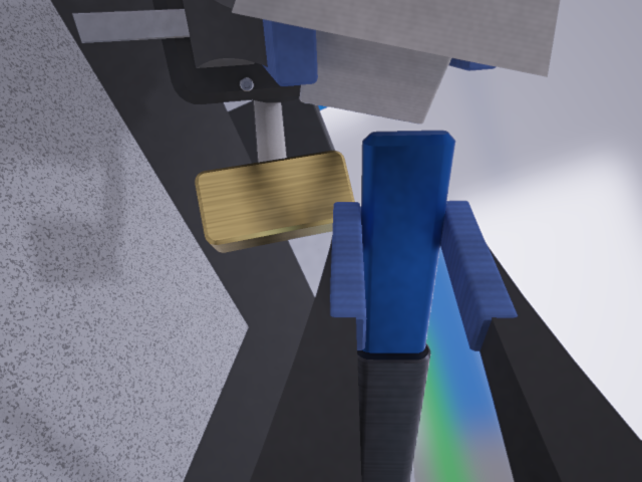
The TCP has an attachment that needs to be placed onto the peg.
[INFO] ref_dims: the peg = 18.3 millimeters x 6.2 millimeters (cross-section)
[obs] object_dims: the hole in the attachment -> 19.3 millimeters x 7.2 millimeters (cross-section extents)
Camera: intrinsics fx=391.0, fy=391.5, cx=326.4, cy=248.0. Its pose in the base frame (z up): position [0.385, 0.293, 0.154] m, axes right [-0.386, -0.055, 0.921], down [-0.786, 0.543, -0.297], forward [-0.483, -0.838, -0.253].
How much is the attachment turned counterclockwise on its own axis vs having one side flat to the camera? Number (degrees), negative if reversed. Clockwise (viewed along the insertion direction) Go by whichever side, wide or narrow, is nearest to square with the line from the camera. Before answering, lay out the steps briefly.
Across its leading end, its midline runs from [302, 85] to [421, 108]
Square to the camera, that would run from [303, 81] to [421, 113]
So it's rolled about 7° counterclockwise
So: 7
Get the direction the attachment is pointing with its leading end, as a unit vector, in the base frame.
[-0.78, -0.36, -0.52]
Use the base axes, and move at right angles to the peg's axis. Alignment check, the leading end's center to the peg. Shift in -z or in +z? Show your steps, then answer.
Move right ≈ 9.1 mm, along [-0.36, 0.08, 0.93]
Move away from the camera ≈ 1.1 mm, along [-0.03, -1.00, 0.08]
z: 9.1 × 0.93 + 1.1 × 0.08 = 8.6 mm
So: +z
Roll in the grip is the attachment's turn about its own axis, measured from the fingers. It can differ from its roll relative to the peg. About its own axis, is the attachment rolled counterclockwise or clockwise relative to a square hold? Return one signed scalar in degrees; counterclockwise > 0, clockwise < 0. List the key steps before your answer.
Across its leading end, its midline runs from [302, 85] to [421, 108]
Square in the fingers, that would run from [303, 97] to [417, 96]
So it's rolled about 18° clockwise
So: -18
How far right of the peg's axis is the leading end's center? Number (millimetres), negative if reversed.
-9.1
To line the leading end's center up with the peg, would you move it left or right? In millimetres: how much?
right, 9.1 mm
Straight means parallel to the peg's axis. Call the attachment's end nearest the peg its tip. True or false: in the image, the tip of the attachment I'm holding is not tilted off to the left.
False
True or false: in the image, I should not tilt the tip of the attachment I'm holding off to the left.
True
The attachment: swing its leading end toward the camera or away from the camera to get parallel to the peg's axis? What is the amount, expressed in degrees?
toward, 20 degrees
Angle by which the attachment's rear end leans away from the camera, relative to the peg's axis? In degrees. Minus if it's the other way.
-20
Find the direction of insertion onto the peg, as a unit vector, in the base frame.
[-0.93, 0.00, -0.36]
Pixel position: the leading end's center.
[362, 97]
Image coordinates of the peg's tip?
[409, 132]
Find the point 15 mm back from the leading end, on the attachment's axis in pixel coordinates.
[385, 12]
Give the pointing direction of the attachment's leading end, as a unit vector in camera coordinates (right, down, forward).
[-0.16, 0.57, 0.81]
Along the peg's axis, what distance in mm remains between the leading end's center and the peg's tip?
6.9 mm
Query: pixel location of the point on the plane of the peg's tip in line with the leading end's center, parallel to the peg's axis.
[362, 134]
